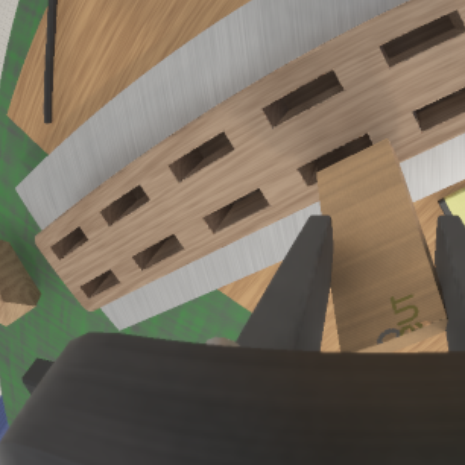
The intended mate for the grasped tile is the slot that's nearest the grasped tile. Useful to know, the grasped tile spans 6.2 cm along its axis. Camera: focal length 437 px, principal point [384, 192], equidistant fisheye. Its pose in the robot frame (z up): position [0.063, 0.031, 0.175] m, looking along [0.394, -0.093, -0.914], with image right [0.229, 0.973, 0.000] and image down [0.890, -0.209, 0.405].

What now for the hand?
Tilt the grasped tile's back end 15 degrees left and 16 degrees closer to the camera, pivoting on its tip. Move the grasped tile 6 mm left and 3 mm farther from the camera. Then slide it straight in.
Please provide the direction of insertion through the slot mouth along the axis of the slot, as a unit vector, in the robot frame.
[0.00, 0.00, -1.00]
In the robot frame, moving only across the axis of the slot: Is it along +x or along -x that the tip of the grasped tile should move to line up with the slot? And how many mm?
0 mm
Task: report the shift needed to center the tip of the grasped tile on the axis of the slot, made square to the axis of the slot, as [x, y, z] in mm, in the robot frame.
[-0.4, -6.3, 0.0]
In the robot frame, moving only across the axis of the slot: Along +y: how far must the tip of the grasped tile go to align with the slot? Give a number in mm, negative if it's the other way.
-6
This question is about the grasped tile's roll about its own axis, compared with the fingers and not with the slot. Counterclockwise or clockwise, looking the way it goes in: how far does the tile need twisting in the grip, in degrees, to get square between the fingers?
clockwise, 25 degrees
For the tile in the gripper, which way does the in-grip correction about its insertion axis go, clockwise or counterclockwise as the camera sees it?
clockwise
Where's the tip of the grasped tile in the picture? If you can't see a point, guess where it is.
[355, 161]
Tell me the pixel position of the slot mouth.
[336, 161]
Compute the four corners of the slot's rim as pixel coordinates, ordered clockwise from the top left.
[296, 168], [367, 133], [377, 153], [308, 186]
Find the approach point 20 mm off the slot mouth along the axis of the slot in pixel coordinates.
[329, 185]
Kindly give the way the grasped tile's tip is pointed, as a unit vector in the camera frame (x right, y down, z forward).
[-0.19, -0.67, 0.72]
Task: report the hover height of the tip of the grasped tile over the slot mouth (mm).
4 mm
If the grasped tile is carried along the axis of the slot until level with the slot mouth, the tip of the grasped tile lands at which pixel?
[356, 157]
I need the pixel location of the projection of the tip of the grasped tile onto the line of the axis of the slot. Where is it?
[335, 165]
